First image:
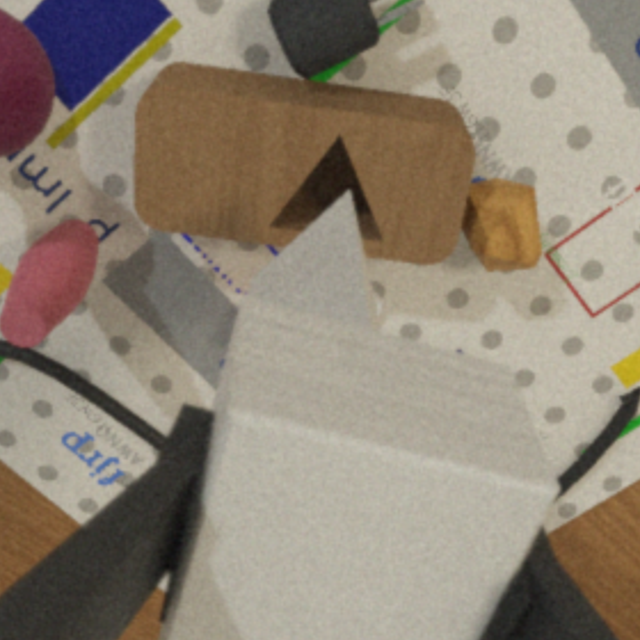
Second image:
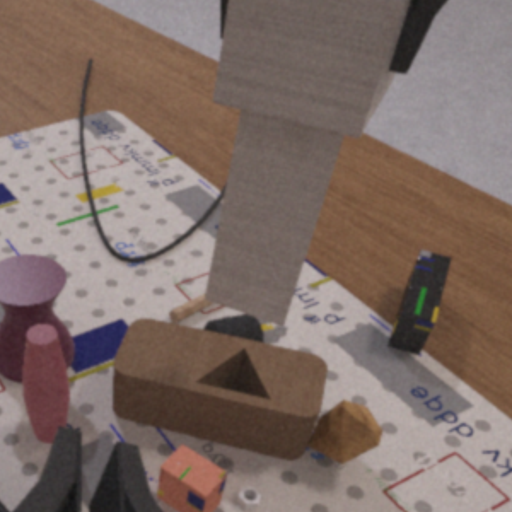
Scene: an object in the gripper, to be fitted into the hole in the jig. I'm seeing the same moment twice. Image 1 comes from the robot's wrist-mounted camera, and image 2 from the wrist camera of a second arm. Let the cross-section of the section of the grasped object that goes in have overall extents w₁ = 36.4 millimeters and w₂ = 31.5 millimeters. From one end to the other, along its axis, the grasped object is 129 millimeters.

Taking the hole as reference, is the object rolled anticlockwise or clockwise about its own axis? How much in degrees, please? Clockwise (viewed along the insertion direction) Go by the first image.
clockwise, 9.4°
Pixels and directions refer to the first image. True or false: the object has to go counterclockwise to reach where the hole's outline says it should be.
True.
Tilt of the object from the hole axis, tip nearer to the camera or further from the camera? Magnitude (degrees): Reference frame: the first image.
further, 1.0°
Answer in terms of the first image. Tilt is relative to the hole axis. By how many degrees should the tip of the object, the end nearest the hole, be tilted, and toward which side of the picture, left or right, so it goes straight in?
1.8° to the right
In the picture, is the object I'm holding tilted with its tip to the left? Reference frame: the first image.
Yes
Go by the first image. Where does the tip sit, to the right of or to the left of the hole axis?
left
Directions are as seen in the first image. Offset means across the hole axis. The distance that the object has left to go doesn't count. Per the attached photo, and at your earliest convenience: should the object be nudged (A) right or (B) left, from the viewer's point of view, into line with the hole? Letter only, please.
A
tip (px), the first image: [326, 262]
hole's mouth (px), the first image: [330, 202]
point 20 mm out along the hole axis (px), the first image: [330, 225]
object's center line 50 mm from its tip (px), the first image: [331, 346]
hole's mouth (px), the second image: [236, 376]
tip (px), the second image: [251, 299]
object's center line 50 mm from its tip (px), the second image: [277, 197]
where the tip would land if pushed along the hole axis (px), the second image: [234, 375]
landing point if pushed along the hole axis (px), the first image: [327, 202]
